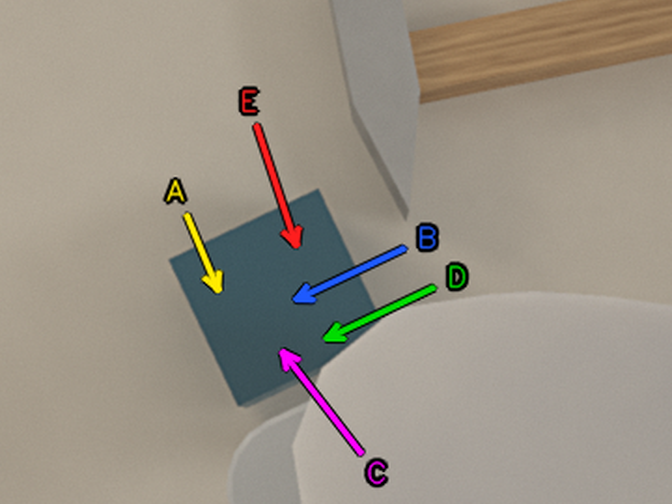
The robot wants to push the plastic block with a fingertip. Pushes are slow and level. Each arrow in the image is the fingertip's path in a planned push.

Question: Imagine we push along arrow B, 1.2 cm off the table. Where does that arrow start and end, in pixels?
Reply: From [403, 248] to [296, 299]

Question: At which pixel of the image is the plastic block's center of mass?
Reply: [281, 303]

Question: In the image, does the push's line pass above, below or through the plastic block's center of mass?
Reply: Through it

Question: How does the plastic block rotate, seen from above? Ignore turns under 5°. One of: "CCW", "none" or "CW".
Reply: none
